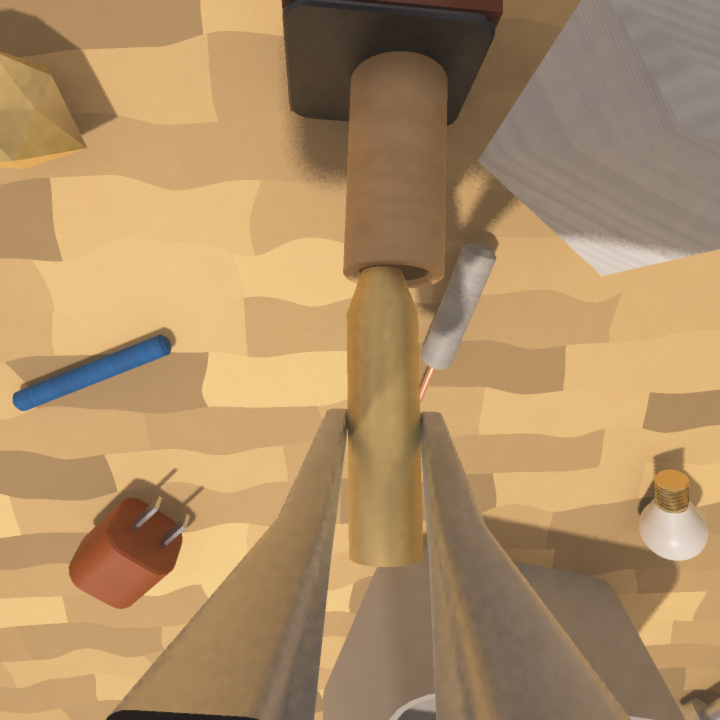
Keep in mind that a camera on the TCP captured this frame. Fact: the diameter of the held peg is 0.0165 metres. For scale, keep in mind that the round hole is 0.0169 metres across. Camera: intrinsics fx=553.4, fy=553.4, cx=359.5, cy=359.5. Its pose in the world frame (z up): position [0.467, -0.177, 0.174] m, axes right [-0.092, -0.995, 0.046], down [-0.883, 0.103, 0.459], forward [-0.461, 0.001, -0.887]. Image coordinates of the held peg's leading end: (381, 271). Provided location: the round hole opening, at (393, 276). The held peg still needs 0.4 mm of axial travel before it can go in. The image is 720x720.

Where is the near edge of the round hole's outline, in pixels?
(394, 265)
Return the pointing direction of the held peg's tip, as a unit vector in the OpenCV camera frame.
[-0.01, -1.00, 0.10]
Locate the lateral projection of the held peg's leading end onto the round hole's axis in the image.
(393, 278)
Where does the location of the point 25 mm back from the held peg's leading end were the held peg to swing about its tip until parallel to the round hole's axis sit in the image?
(378, 378)
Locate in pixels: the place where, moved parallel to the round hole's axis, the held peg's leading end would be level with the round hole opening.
(381, 269)
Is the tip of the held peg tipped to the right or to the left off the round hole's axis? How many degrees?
2.6 degrees left
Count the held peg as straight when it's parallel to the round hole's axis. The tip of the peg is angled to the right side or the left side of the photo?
It is angled to the left side.
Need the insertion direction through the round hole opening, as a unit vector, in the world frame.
[0.81, -0.14, -0.57]
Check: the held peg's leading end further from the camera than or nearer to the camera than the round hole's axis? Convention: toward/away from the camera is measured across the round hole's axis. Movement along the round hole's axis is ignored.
nearer
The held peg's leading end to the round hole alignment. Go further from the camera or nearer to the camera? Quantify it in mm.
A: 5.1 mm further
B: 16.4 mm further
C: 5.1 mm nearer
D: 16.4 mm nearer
A
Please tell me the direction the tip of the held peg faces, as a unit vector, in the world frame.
[0.84, -0.09, -0.54]
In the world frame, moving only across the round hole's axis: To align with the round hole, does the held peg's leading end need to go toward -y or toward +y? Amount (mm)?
2.9 mm -y
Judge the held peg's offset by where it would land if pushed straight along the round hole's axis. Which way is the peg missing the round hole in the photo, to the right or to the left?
It's missing it to the left.
